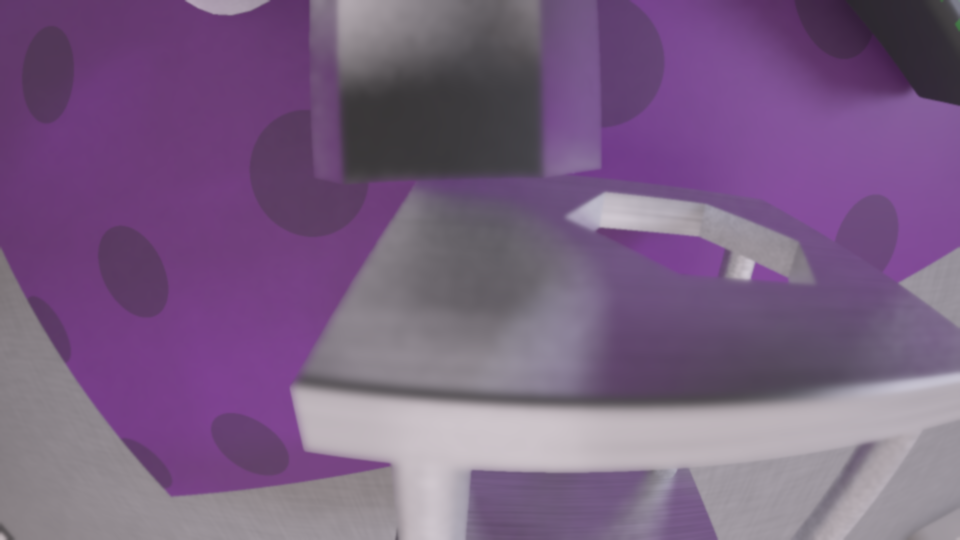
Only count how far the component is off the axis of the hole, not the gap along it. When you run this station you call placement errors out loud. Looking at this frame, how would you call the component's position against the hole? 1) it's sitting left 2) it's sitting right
1
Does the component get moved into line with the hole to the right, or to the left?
right
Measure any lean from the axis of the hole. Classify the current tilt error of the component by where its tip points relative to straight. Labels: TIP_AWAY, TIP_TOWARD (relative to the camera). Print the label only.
TIP_TOWARD
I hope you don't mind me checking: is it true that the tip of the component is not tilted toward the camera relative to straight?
No
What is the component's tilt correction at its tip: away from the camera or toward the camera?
The tip needs 7° away from the camera.
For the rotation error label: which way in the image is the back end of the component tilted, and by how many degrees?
Left, 7°
